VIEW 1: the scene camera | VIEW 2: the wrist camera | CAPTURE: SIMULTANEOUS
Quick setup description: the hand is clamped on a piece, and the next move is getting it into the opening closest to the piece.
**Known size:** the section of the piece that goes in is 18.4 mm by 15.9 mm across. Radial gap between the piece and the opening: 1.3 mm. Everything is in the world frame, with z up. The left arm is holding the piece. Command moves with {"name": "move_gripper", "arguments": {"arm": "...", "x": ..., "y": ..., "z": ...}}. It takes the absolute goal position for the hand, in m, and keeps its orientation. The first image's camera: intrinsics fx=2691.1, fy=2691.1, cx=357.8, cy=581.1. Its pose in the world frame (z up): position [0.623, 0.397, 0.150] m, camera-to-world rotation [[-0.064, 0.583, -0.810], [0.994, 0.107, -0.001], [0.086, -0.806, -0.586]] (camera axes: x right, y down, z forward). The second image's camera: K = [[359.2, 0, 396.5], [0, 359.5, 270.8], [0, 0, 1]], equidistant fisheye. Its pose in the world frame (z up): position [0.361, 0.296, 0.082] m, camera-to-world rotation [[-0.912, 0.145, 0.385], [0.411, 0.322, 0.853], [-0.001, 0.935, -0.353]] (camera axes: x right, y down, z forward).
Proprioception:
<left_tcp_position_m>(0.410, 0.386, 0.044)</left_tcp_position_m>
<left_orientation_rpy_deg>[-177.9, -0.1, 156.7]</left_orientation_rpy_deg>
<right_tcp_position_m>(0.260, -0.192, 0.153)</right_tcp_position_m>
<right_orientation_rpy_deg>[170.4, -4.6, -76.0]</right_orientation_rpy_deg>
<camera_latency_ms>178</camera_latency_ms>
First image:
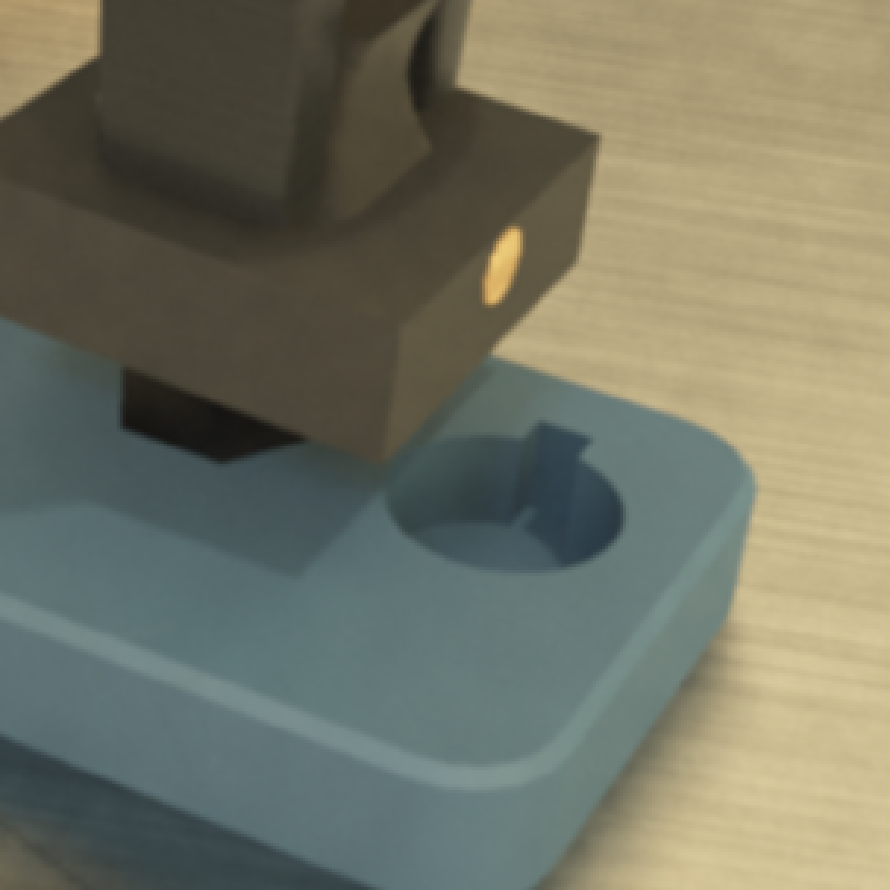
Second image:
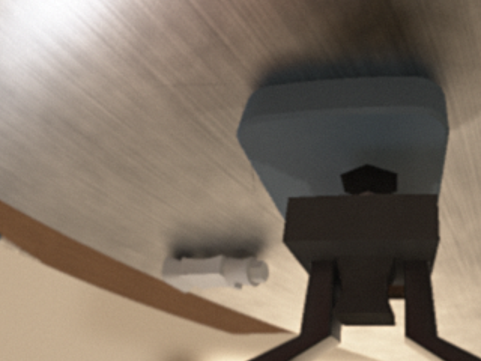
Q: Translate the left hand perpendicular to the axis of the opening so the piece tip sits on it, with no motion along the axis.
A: {"name": "move_gripper", "arguments": {"arm": "left", "x": 0.408, "y": 0.382, "z": 0.044}}
